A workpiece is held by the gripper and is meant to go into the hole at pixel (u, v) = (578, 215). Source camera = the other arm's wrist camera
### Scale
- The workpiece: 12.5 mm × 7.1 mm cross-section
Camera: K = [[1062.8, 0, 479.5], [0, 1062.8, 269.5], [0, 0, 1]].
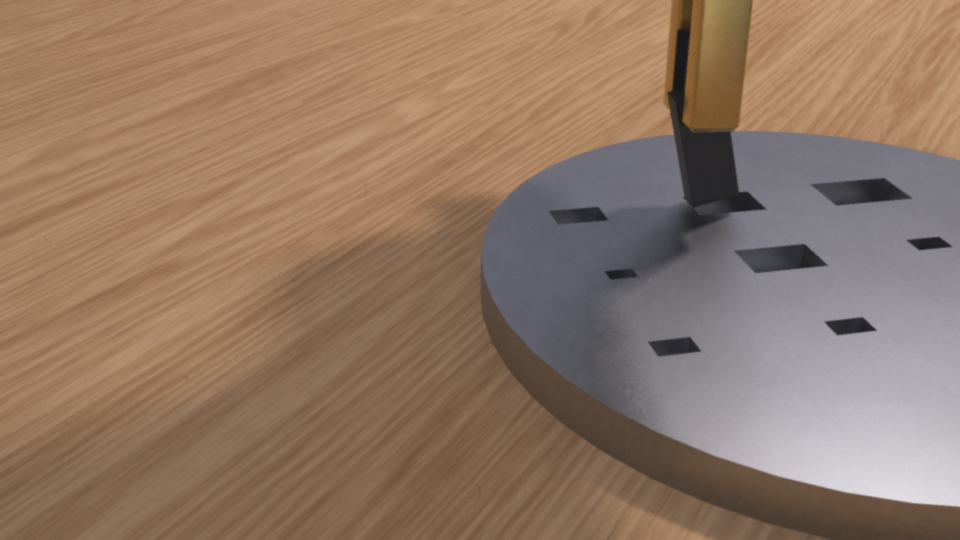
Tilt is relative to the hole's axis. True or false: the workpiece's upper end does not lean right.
true

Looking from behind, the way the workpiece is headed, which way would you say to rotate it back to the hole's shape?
Counterclockwise.

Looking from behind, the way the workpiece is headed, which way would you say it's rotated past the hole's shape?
Clockwise.

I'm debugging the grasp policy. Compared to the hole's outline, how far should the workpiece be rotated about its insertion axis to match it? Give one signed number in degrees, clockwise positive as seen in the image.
-6.5°

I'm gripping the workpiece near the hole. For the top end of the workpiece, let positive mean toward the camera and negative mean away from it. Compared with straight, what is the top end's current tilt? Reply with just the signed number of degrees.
3.5

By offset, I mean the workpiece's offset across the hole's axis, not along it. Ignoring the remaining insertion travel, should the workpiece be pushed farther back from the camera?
No.

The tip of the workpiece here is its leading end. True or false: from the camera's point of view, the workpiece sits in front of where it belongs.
False

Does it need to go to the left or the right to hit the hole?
left
